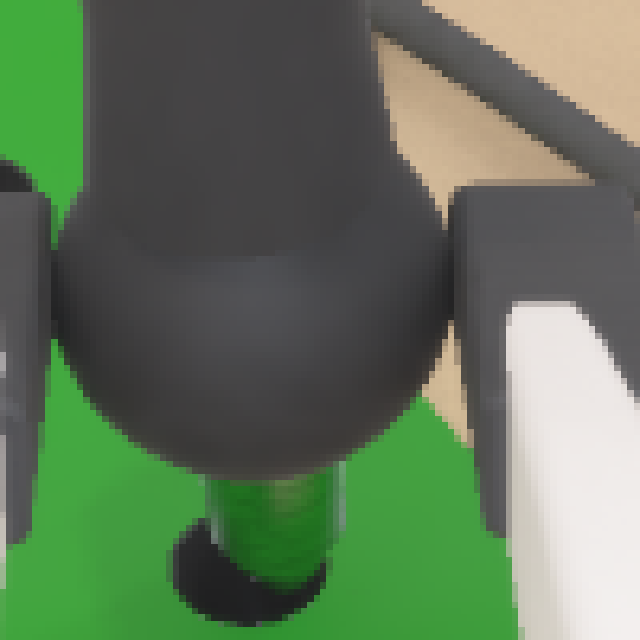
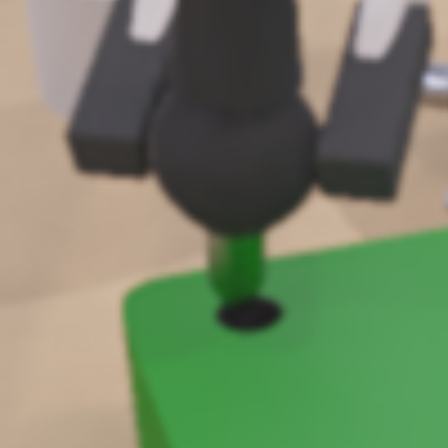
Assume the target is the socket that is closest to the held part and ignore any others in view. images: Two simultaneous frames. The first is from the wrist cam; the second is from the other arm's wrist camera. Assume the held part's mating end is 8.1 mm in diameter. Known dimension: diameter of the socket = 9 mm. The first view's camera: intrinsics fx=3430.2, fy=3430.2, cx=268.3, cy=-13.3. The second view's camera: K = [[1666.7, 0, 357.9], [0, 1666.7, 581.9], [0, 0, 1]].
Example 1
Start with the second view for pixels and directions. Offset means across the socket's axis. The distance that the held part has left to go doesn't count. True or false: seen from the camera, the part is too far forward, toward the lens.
False

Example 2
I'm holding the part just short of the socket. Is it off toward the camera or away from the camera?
It's off away from the camera.

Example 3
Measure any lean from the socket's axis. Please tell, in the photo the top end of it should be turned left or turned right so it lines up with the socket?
left

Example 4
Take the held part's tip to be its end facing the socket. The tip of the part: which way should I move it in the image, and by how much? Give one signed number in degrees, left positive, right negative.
-4°

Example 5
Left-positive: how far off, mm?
2 mm
